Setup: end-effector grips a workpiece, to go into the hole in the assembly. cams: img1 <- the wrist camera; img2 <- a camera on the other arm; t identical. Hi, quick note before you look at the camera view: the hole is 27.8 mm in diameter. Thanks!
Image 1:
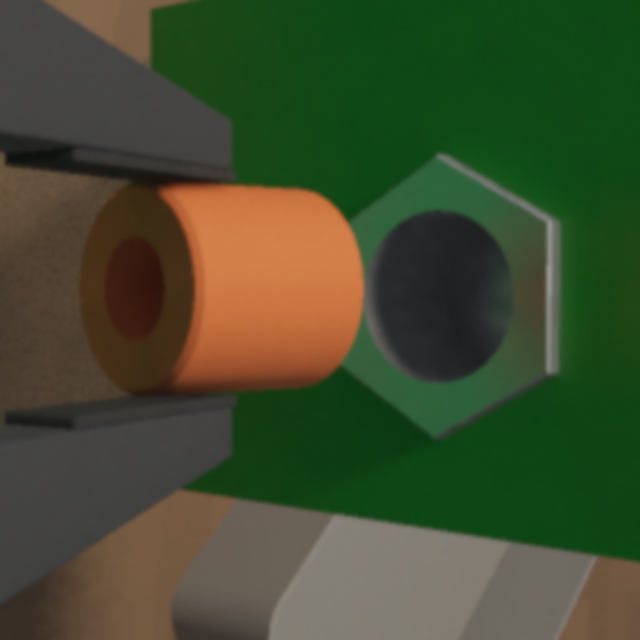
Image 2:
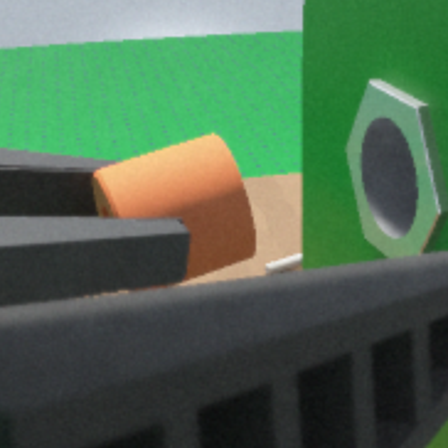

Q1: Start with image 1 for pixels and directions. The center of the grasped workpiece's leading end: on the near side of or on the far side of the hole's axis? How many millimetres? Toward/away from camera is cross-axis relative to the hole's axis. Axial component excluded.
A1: 1.1 mm to the near side
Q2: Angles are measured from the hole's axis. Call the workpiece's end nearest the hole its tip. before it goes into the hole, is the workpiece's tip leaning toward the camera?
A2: yes
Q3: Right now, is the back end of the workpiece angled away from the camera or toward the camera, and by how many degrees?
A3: Away from the camera, 9 degrees
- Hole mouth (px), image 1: (435, 296)
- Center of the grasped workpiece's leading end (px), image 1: (292, 288)
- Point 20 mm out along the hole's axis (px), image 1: (361, 294)
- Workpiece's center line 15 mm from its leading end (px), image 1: (206, 288)
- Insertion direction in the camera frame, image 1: [0.70, 0.02, 0.72]
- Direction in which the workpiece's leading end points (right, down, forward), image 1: [0.80, 0.00, 0.60]
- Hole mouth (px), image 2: (387, 177)
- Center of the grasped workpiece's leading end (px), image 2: (230, 196)
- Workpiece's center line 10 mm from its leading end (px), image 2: (186, 211)
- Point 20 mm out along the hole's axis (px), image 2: (306, 190)
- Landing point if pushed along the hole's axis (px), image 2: (386, 172)
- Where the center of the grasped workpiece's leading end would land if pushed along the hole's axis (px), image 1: (440, 292)
